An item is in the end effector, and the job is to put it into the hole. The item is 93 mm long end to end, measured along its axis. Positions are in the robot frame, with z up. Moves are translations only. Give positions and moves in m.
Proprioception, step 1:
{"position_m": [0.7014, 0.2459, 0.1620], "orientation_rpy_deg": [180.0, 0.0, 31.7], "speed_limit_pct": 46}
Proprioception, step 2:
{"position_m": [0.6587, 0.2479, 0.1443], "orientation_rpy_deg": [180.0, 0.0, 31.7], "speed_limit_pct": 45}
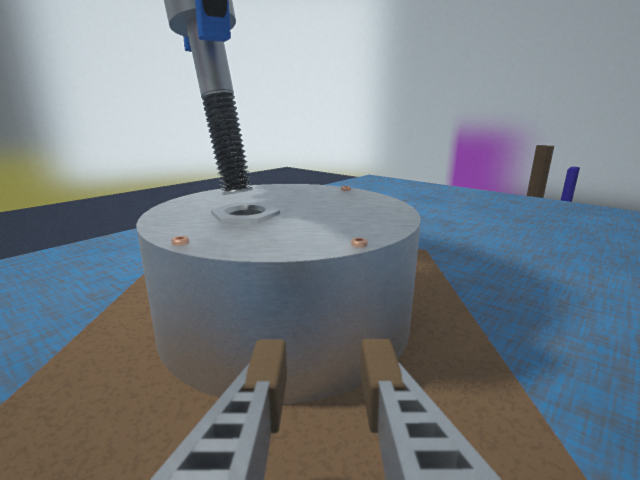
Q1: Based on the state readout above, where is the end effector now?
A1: [0.6587, 0.2479, 0.1443]

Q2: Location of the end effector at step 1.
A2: [0.7014, 0.2459, 0.1620]

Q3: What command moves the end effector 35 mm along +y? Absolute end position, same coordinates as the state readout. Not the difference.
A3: [0.6587, 0.2829, 0.1443]
